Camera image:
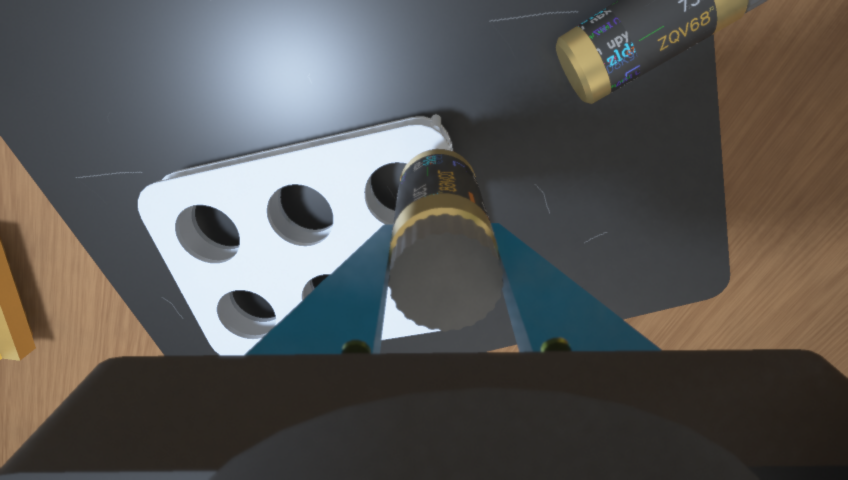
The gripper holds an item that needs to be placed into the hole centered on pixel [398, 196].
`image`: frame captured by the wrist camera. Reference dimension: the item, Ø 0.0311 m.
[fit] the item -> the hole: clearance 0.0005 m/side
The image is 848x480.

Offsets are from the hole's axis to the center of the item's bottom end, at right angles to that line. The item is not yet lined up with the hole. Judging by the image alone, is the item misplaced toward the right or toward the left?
Toward the right

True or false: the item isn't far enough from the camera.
True

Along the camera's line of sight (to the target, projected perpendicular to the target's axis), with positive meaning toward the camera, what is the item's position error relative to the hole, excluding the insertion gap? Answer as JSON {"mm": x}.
{"mm": 15}

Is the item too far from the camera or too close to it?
Too close to the camera, by 15 mm.

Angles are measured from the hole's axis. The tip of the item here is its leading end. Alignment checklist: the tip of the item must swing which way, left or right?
right

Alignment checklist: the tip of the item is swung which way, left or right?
left
